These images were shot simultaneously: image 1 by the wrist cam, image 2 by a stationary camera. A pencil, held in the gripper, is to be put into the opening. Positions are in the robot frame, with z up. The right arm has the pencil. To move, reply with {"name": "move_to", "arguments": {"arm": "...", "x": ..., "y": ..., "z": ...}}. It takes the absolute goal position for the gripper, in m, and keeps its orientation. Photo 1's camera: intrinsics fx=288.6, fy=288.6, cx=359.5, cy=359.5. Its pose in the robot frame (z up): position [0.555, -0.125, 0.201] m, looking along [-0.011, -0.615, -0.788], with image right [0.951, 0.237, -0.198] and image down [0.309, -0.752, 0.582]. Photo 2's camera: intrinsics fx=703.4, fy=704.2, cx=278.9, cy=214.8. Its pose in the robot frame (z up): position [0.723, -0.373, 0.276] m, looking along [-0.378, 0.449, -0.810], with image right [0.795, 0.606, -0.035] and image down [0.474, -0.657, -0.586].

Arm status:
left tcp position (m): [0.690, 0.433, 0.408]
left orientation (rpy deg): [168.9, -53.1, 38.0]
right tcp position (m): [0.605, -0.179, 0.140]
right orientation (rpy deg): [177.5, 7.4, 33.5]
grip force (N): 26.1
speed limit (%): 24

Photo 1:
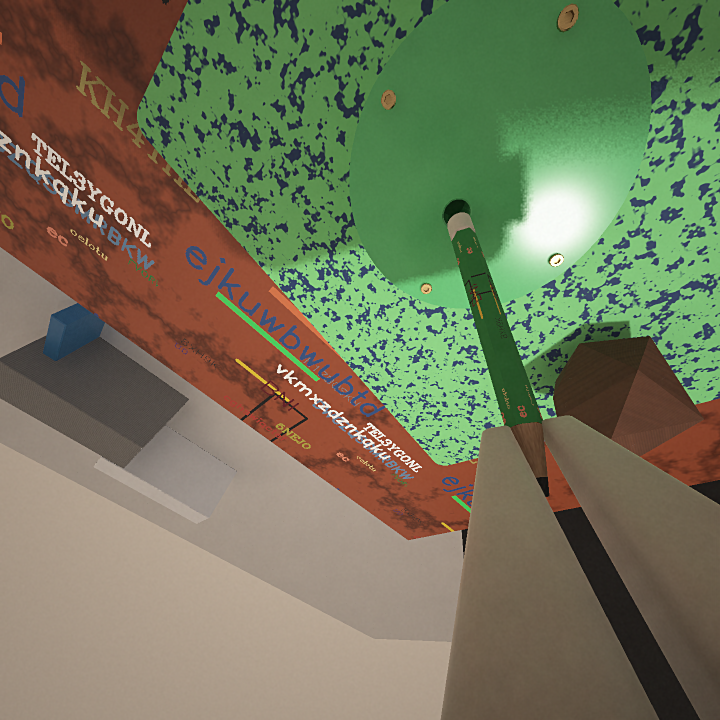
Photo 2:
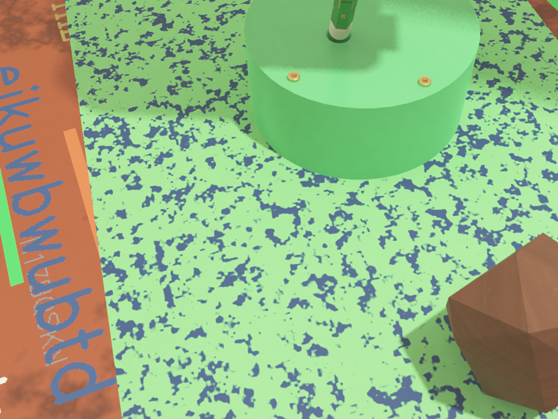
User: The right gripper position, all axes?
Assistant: [0.605, -0.179, 0.140]
